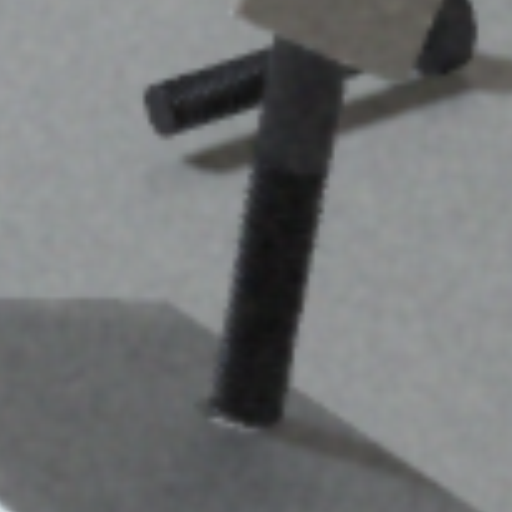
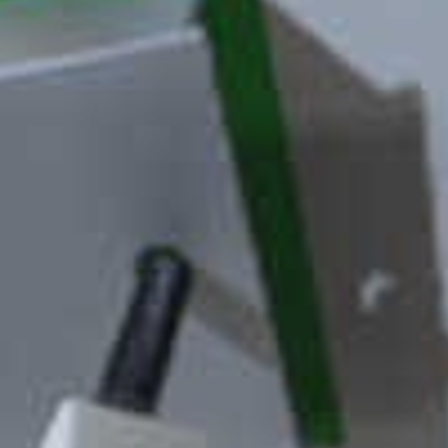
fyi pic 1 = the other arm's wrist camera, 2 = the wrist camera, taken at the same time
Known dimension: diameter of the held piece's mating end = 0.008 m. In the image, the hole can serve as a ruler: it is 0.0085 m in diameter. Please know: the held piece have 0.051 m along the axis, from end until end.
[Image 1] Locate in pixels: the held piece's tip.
(245, 412)
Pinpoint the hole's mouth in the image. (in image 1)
(234, 414)
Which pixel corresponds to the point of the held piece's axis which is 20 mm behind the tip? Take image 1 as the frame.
(278, 228)
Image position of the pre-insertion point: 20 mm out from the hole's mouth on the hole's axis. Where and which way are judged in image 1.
(277, 228)
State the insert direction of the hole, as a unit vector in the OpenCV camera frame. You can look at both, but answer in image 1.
[-0.23, 0.86, 0.46]
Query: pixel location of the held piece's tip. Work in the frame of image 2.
(167, 274)
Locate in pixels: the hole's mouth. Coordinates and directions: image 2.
(162, 270)
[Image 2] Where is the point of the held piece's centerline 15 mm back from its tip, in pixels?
(144, 345)
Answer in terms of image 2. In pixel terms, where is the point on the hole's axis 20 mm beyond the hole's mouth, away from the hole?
(139, 362)
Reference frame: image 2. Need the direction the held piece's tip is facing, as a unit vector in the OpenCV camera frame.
[0.22, -0.71, 0.67]
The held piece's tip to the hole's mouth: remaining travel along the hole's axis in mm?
0.4 mm
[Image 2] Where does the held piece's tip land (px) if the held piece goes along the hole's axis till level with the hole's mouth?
(168, 272)
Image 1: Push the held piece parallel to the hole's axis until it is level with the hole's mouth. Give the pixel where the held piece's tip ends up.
(244, 416)
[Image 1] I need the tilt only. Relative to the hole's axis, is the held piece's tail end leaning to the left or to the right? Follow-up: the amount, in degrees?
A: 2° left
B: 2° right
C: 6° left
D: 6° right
A
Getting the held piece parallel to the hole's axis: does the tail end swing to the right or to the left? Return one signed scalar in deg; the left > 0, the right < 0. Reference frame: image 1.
-2
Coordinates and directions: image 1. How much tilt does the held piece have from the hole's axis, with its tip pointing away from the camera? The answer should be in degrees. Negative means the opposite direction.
4
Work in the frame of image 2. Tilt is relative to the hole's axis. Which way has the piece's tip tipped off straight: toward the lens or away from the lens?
Toward the lens, by 3°.
